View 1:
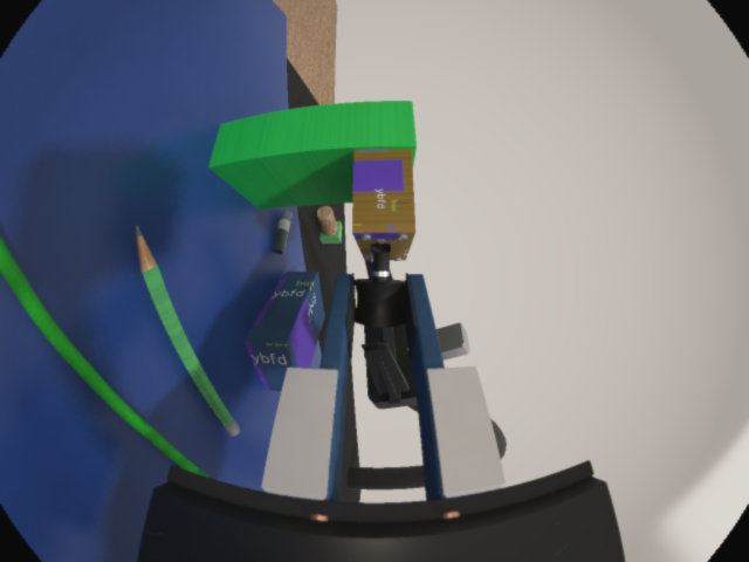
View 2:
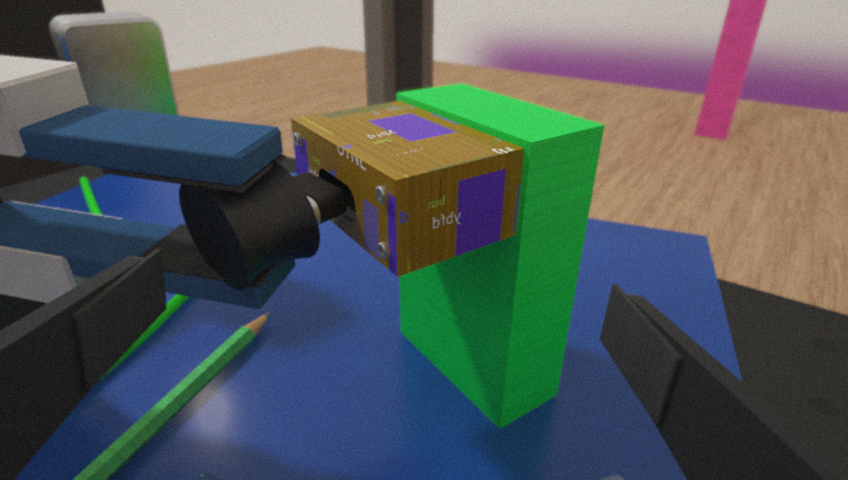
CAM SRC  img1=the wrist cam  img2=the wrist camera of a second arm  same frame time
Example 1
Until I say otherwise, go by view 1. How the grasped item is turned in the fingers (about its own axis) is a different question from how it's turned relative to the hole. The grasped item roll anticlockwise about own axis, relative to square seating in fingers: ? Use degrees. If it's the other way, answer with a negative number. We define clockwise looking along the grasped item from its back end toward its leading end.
0

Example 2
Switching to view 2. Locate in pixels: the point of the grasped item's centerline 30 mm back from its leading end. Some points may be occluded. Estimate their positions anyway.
(230, 228)

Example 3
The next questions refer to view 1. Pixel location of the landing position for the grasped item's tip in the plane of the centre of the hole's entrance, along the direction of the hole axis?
(381, 247)

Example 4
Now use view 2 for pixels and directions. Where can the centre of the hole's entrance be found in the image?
(336, 194)

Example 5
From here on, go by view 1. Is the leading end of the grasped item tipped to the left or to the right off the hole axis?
Right

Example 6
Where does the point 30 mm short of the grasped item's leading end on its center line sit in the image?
(379, 310)

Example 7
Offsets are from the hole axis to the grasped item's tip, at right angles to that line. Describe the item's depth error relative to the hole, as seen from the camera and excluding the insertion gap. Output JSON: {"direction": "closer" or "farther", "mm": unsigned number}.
{"direction": "closer", "mm": 2}

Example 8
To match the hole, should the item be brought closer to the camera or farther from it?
Farther

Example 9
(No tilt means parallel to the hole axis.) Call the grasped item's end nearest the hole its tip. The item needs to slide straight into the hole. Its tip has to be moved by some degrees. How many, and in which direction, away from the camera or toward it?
10 degrees, away from the camera.

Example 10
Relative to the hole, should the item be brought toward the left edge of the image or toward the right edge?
It should be brought toward the left edge.

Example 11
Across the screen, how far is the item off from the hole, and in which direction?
1 mm to the right

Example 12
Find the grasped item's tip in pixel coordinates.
(381, 252)

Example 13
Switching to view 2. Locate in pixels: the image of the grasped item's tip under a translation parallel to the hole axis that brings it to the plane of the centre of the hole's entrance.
(333, 190)

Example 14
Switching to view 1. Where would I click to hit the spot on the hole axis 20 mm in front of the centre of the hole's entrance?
(380, 286)

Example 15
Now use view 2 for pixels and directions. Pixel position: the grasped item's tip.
(325, 191)

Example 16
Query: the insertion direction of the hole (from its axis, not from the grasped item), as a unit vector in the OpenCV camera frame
[0.82, -0.27, 0.50]

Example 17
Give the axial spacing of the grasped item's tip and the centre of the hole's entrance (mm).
2 mm

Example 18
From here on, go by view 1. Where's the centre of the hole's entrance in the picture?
(380, 248)
